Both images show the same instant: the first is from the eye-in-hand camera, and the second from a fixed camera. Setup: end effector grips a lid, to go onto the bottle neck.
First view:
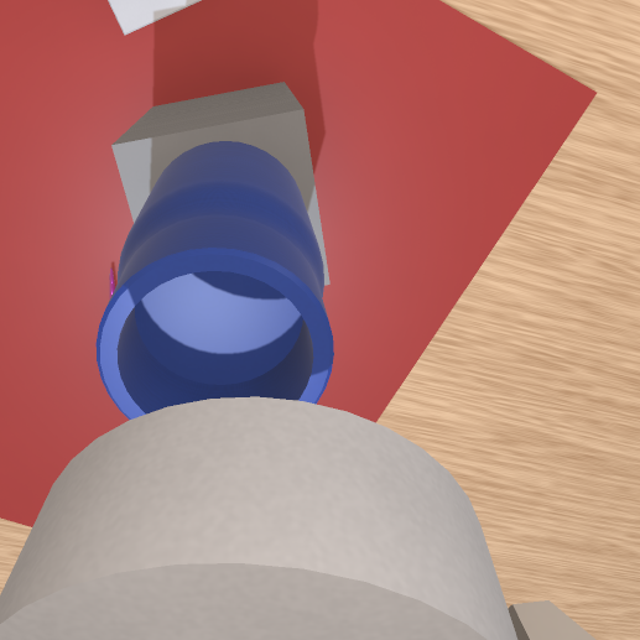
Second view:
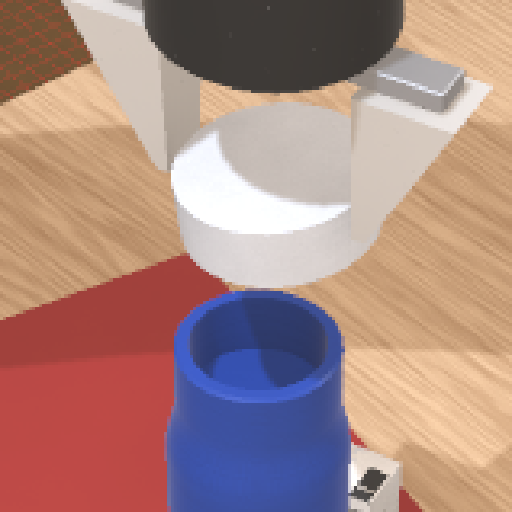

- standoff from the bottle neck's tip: 0.0443 m
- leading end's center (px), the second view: (282, 220)
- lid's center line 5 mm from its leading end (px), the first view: (257, 608)
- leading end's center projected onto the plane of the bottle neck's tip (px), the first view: (253, 358)
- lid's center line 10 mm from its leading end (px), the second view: (277, 189)
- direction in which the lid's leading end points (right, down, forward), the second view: [0.05, 0.72, 0.69]
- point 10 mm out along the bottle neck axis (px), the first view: (213, 392)
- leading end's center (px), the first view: (259, 565)

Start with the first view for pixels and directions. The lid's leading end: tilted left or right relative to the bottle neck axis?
right

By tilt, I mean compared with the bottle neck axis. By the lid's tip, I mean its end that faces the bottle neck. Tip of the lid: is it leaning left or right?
Right.
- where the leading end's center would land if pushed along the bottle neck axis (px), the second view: (281, 352)
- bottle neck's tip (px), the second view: (258, 342)

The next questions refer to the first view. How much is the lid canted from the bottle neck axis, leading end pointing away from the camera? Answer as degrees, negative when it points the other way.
-5

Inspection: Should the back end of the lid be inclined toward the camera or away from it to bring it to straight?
The back end should be inclined 5° toward the camera.
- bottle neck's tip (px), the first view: (216, 360)
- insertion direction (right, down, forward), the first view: [-0.05, -0.39, 0.92]

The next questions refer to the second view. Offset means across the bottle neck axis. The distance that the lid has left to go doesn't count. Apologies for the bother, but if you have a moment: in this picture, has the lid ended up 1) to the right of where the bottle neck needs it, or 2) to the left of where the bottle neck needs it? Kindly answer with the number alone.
1
